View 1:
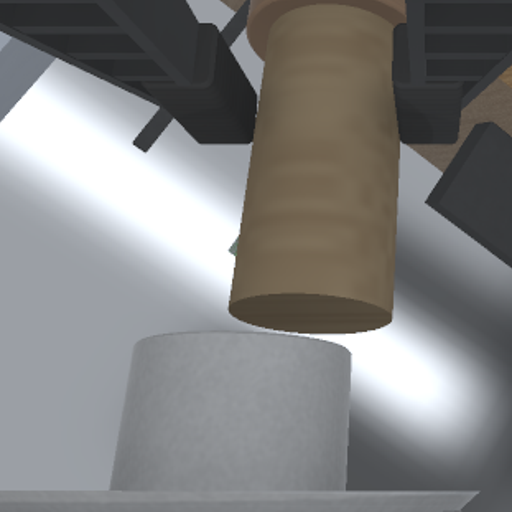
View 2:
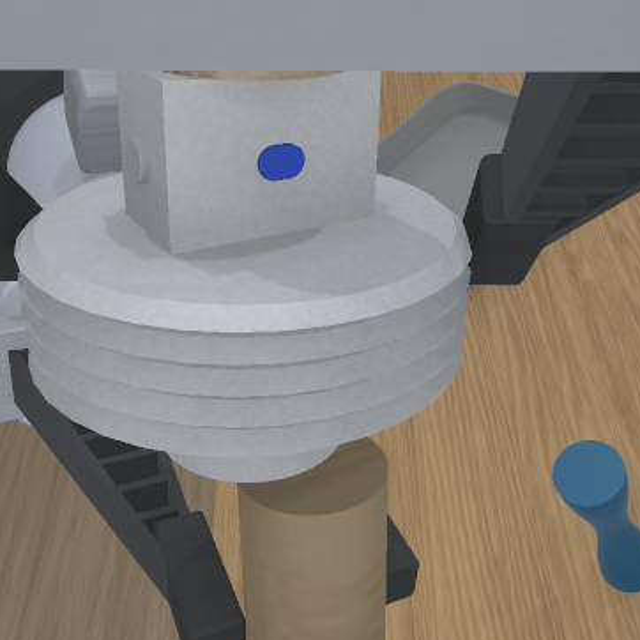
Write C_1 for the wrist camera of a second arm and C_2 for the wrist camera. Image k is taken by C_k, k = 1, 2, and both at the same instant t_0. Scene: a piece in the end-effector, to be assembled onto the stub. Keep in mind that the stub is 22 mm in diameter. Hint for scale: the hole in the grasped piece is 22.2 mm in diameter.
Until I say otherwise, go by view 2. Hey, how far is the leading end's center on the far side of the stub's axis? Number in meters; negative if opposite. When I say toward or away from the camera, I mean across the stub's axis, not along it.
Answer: 0.003
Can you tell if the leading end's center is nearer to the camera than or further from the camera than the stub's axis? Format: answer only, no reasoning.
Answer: further
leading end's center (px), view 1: [245, 350]
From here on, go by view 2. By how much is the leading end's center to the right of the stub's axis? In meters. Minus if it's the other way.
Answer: -0.008
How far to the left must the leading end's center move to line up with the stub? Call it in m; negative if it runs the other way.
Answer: -0.008
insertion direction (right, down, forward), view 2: [0.00, 0.94, 0.34]
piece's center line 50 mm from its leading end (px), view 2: [250, 80]
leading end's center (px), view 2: [253, 425]
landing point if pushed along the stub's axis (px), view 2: [255, 459]
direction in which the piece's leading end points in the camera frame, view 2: [-0.04, 0.93, 0.37]
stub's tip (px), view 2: [312, 466]
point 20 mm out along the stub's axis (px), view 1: [295, 479]
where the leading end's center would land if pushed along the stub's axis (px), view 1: [251, 304]
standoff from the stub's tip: 0.006 m
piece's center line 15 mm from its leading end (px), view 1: [231, 483]
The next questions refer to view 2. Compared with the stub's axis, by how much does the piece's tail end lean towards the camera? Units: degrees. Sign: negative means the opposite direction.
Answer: 2
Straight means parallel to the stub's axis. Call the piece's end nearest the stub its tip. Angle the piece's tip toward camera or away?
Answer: toward
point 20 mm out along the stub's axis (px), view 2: [310, 342]
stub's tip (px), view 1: [311, 315]
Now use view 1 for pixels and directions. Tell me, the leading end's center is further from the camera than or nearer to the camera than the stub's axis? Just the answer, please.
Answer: nearer
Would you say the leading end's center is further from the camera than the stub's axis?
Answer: no
